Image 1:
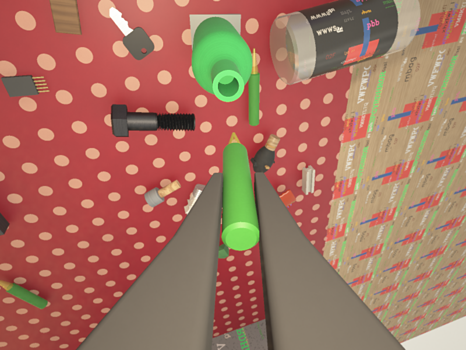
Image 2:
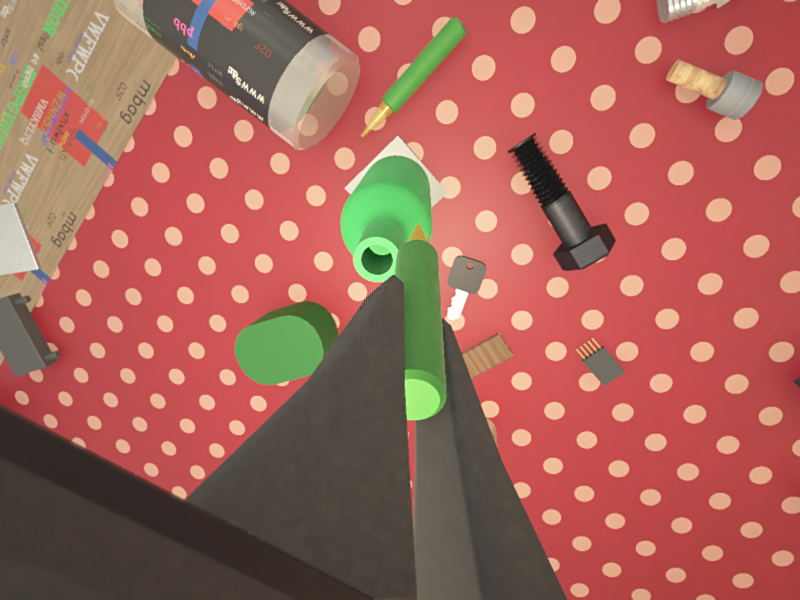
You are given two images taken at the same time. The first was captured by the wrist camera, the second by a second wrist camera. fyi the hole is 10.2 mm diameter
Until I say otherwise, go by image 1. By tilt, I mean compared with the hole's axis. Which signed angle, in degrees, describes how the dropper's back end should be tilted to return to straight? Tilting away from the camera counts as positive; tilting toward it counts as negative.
+5.1°

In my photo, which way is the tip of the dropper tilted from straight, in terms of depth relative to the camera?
Away from the camera

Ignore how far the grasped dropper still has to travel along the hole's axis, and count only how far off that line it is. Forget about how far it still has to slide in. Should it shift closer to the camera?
Yes

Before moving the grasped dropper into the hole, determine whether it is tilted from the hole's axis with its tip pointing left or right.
Right

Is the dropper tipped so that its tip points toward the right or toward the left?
Its tip points toward the right.

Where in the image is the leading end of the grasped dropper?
[233, 133]

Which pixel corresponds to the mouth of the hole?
[228, 86]

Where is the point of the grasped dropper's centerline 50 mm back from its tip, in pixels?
[237, 194]

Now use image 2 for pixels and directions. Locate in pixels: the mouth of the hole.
[376, 260]

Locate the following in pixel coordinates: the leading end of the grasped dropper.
[418, 226]

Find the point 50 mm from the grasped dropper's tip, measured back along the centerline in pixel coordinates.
[415, 326]

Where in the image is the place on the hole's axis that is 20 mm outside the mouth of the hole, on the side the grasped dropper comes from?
[370, 284]

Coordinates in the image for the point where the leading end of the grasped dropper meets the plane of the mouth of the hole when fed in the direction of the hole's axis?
[418, 216]

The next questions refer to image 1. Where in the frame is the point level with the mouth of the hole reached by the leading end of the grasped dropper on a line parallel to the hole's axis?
[231, 123]
